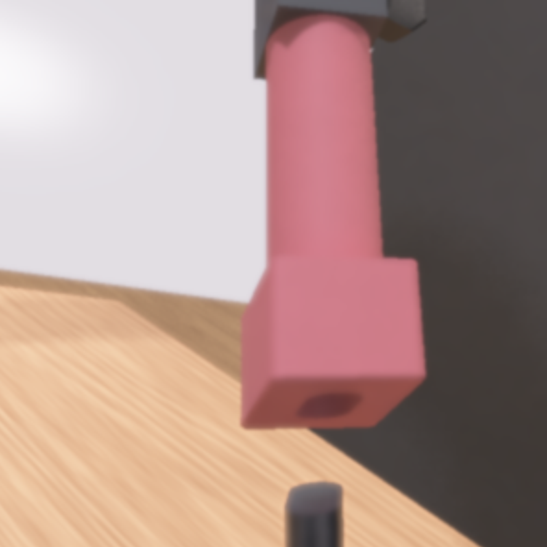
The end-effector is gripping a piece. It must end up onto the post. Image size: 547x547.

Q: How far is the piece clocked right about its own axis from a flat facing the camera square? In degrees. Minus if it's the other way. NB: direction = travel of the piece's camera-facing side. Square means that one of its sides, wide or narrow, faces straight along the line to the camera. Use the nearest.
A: 13

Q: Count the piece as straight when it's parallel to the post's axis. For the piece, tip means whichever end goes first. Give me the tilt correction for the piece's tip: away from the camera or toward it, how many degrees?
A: Away from the camera, 25°

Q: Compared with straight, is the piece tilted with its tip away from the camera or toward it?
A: It's tilted with its tip toward the camera.

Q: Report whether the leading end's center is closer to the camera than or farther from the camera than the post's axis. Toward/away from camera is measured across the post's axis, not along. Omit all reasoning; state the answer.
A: farther

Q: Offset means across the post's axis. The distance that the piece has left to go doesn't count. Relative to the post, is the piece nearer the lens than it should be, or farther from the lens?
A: Farther

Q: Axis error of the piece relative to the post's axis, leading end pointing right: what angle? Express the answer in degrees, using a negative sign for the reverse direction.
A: 1

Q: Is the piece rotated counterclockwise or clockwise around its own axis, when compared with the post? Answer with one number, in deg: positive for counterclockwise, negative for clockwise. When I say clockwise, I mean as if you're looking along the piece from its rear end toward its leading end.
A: 16

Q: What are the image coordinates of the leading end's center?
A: (328, 406)

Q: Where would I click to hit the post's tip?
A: (314, 497)

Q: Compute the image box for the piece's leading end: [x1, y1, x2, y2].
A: [238, 378, 428, 430]

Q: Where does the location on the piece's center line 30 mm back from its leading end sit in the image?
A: (319, 86)

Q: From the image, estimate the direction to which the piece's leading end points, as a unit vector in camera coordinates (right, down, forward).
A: [0.10, 0.87, -0.49]

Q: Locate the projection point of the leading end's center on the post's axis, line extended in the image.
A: (313, 414)

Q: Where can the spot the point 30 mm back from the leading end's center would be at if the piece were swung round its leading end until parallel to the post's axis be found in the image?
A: (323, 39)

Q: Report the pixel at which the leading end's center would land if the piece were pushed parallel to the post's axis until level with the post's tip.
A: (330, 486)
